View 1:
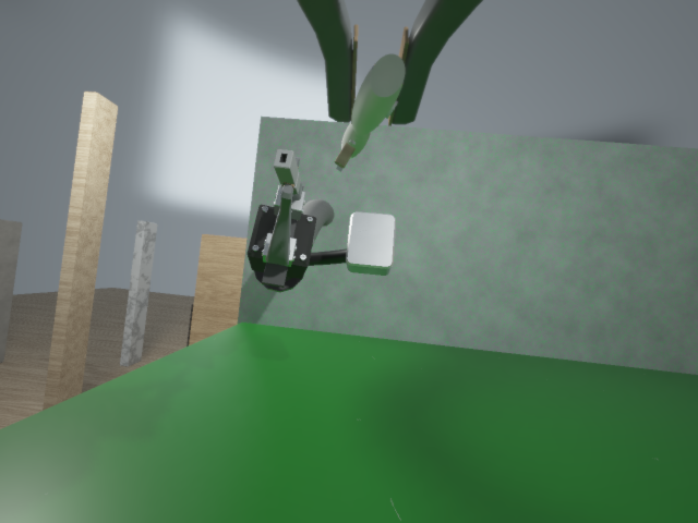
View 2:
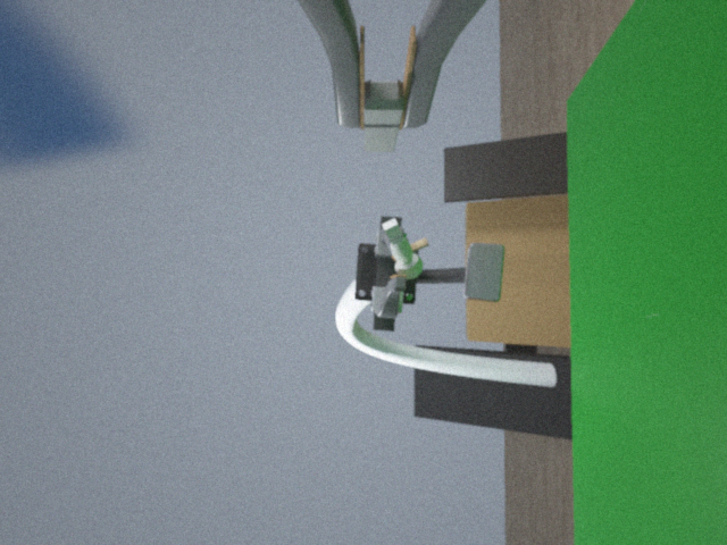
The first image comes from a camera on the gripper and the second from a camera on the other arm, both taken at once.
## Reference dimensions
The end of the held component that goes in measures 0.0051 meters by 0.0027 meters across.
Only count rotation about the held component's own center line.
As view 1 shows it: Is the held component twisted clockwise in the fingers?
yes
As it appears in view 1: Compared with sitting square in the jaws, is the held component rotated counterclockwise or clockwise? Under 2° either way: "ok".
clockwise
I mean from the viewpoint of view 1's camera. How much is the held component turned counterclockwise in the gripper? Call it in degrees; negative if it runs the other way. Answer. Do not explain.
-28
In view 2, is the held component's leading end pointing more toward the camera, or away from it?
toward
